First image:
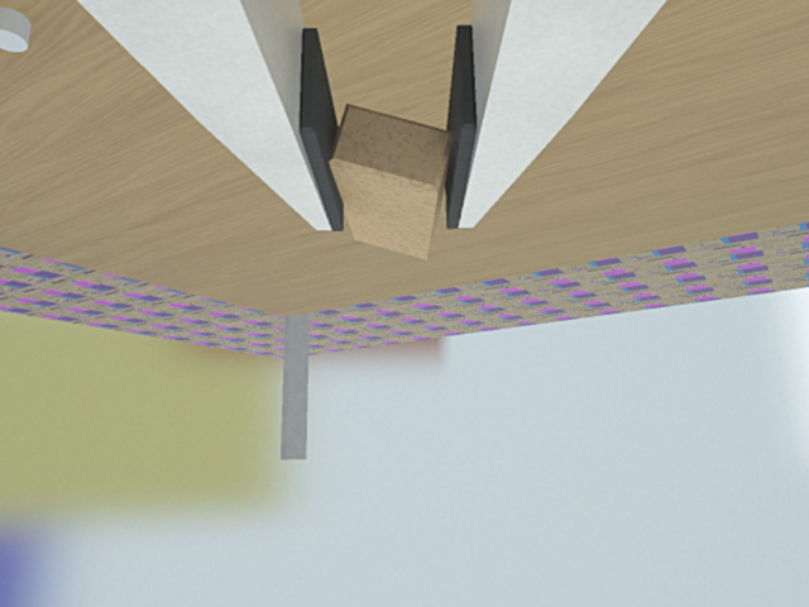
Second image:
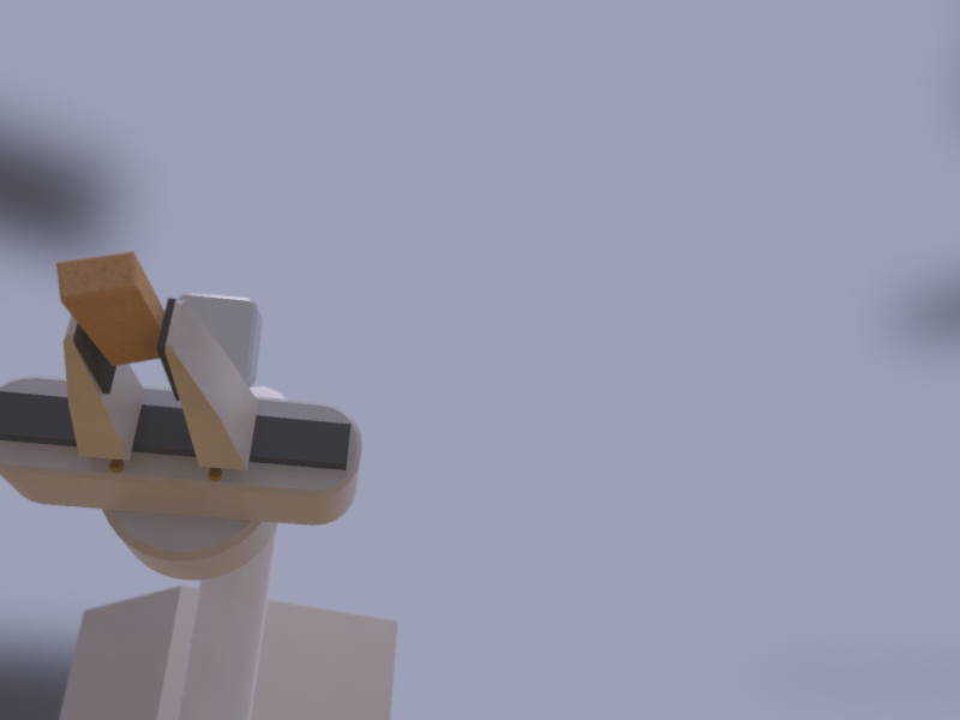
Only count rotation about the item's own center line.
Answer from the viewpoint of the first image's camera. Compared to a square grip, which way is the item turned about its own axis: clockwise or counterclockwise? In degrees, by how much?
clockwise, 17°
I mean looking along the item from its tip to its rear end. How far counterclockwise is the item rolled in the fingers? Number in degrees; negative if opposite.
+17
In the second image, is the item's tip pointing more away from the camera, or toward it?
toward
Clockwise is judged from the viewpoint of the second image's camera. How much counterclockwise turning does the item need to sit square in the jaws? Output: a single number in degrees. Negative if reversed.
-17
